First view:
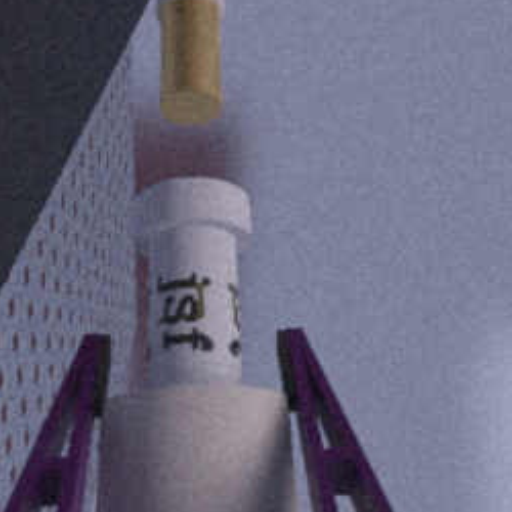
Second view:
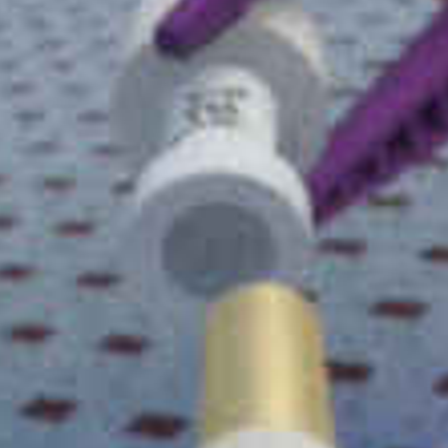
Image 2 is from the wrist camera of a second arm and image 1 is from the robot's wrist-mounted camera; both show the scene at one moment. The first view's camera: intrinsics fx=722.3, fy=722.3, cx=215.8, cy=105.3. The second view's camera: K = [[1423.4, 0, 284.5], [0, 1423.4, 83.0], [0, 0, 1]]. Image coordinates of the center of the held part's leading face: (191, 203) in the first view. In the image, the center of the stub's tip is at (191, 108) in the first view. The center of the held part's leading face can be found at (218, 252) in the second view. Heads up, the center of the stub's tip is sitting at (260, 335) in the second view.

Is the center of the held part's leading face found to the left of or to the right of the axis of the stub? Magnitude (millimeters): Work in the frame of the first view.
Left, 0.2 mm
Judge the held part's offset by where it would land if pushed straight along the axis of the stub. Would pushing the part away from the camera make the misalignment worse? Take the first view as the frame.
Yes
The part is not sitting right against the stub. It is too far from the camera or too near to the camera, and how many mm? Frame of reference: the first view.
Too far from the camera, by 4.7 mm.
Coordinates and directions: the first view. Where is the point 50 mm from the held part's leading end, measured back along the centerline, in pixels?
(196, 494)
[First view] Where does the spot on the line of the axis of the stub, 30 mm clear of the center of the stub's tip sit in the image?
(193, 247)
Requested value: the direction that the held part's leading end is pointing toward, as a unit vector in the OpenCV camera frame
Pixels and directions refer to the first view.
[-0.03, -0.84, 0.55]
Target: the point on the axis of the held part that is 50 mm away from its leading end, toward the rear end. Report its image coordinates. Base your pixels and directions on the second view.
(220, 81)
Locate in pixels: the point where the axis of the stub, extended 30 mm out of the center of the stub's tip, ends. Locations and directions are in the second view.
(255, 198)
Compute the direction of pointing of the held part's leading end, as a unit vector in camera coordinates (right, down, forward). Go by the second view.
[0.04, 0.41, -0.91]
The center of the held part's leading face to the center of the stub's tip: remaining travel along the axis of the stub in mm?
18.9 mm
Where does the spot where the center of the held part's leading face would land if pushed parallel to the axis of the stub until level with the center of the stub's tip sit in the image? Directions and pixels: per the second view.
(217, 344)
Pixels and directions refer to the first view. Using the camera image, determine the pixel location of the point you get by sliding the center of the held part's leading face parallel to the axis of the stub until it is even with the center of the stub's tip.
(190, 120)
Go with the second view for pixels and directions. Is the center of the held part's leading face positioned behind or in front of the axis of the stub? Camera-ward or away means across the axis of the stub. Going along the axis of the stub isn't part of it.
Behind
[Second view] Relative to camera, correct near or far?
Near
